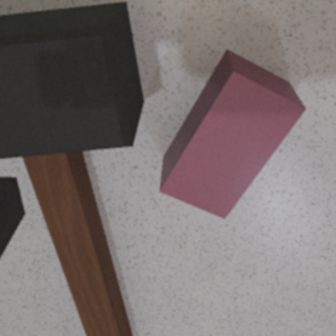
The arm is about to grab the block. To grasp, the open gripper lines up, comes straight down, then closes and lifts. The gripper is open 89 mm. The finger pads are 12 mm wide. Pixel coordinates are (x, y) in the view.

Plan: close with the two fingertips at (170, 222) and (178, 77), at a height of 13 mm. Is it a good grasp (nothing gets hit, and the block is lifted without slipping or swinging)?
No
